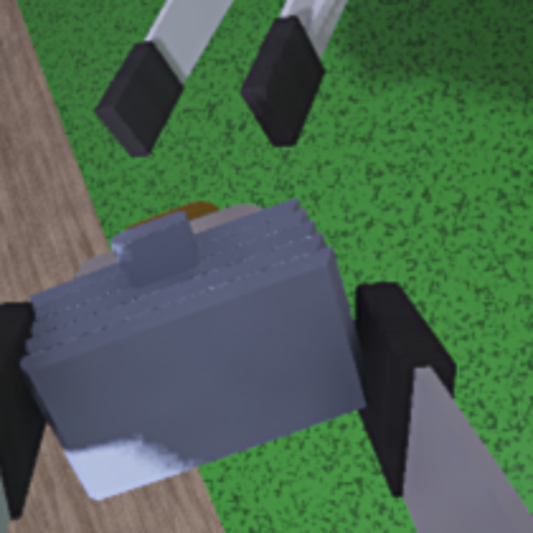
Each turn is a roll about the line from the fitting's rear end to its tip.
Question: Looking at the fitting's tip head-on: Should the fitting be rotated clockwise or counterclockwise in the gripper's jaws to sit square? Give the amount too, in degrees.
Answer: counterclockwise, 16°
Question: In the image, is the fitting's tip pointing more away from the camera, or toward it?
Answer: away
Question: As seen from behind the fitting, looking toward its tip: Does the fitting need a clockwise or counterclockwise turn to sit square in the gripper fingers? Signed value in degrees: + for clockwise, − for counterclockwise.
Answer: 16
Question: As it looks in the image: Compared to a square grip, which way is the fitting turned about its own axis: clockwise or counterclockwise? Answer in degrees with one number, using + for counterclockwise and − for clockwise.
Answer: 16
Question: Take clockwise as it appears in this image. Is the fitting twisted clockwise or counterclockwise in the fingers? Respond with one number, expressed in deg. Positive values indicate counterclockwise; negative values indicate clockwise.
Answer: 16
